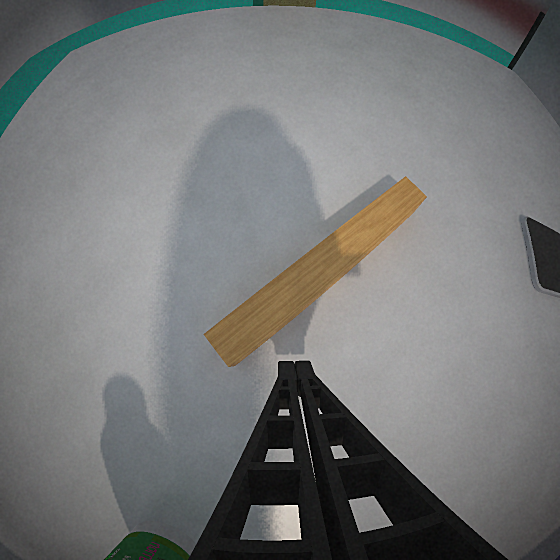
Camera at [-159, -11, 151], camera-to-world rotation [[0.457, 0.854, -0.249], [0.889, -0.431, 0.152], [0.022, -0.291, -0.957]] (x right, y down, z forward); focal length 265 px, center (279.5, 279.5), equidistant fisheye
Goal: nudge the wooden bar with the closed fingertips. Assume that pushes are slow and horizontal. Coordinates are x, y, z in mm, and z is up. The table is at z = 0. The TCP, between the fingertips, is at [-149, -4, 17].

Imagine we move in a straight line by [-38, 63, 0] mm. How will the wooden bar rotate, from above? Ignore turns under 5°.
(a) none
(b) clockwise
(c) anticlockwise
a

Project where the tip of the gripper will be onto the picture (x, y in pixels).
[360, 254]

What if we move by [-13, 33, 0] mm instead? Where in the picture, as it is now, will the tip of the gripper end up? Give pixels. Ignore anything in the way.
[338, 317]
